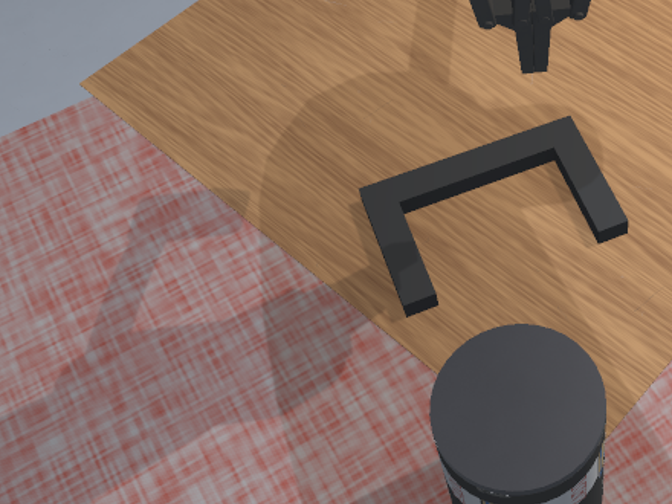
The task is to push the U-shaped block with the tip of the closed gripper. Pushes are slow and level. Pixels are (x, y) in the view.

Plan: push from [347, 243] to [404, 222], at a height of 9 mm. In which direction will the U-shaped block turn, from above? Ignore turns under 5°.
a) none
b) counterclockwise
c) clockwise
a

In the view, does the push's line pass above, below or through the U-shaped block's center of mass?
Through it

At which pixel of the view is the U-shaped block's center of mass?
[485, 195]
